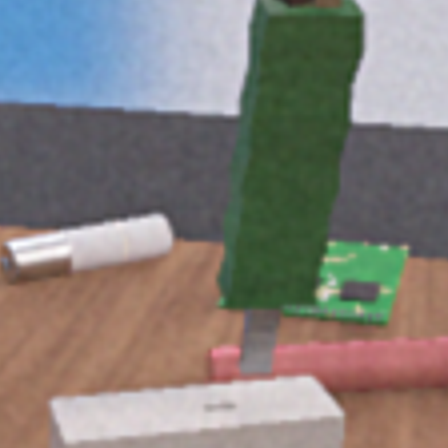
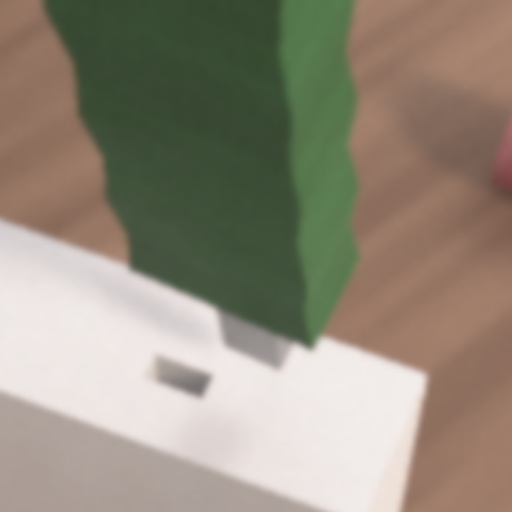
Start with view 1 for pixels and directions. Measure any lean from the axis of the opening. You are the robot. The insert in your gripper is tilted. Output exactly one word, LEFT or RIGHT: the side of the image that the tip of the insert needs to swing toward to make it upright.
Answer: RIGHT

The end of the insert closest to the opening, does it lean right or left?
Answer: It leans left.

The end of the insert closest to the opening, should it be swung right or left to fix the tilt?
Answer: It should be swung right.

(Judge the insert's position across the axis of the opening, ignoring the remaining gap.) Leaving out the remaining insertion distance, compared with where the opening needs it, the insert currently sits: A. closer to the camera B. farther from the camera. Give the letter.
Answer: B

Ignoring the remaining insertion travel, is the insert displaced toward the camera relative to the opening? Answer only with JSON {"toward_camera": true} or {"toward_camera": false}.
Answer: {"toward_camera": false}

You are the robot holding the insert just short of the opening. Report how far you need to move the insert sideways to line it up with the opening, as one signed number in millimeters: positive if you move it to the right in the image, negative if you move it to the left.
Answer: -4.9 mm

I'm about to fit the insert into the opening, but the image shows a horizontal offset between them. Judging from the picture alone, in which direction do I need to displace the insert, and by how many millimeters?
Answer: Left, 4.9 mm.

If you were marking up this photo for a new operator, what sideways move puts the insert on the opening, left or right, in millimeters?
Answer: Left, 4.9 mm

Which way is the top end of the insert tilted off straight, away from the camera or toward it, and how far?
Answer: Toward the camera, 14 degrees
